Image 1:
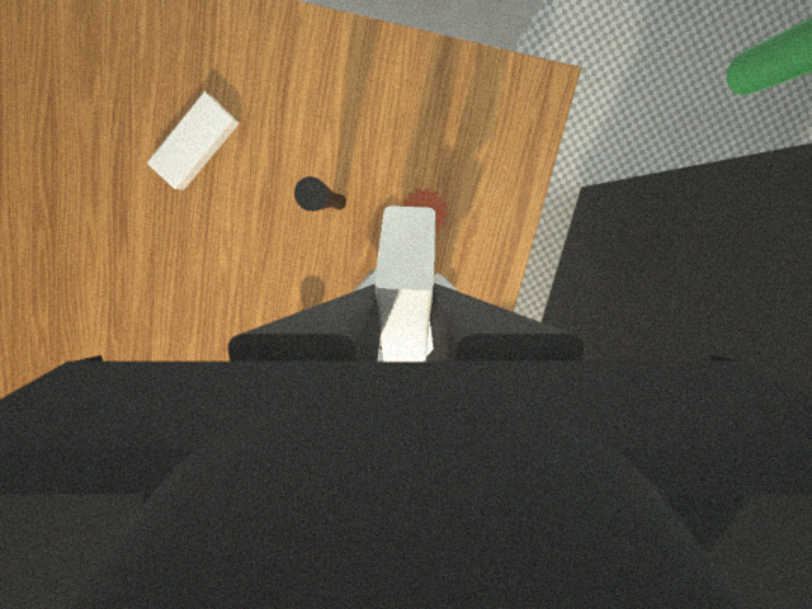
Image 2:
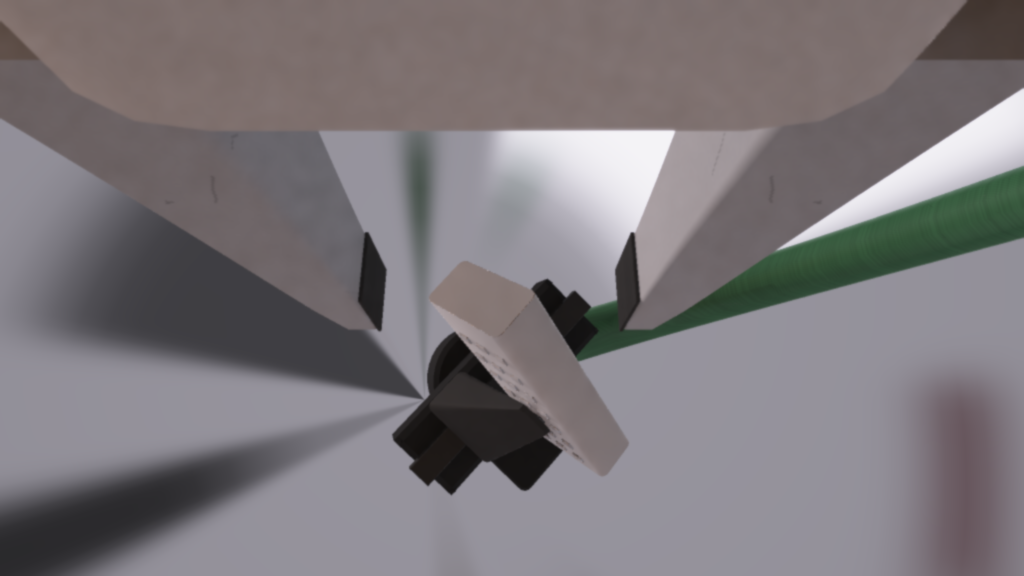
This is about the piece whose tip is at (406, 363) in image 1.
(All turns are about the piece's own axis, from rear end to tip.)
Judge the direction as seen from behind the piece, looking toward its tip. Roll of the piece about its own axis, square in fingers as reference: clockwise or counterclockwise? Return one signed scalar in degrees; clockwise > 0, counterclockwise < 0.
+4
